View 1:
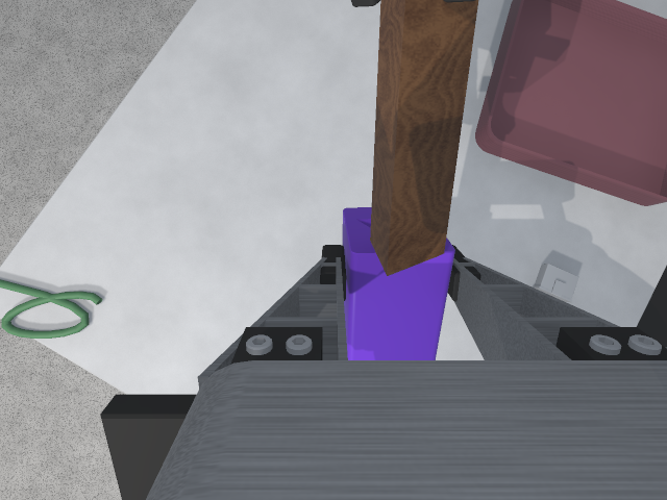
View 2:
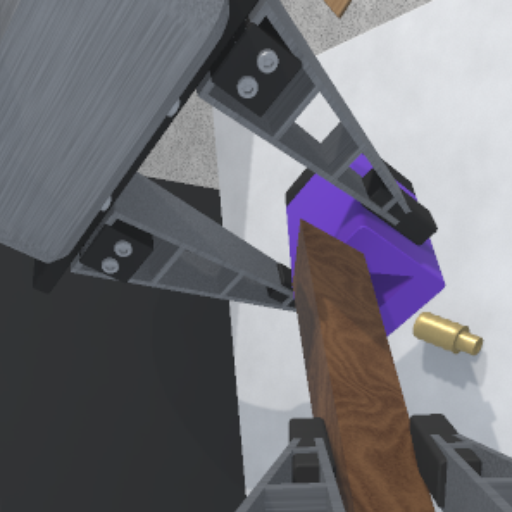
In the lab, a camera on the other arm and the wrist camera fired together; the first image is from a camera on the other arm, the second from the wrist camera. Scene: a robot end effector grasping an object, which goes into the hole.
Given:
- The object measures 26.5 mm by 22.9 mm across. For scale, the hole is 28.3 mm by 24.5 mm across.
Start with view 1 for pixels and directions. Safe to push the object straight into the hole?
Not yet. Tilt the object's back end 3° toward the camera, pivoting on its tip. Roll it 27° counterclockwise, as seen from its back end. Shift the object 3.4 mm left and 26.0 mm away from the camera. Then push it straight in.
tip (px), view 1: (399, 258)
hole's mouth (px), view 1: (393, 227)
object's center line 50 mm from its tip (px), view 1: (413, 99)
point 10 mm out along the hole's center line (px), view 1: (395, 203)
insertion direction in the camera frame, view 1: [-0.01, 0.88, 0.48]
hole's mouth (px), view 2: (369, 291)
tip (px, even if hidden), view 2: (318, 251)
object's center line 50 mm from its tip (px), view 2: (340, 359)
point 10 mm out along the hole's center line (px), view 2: (372, 310)
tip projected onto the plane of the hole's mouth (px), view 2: (318, 249)
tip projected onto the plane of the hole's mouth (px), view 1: (399, 260)
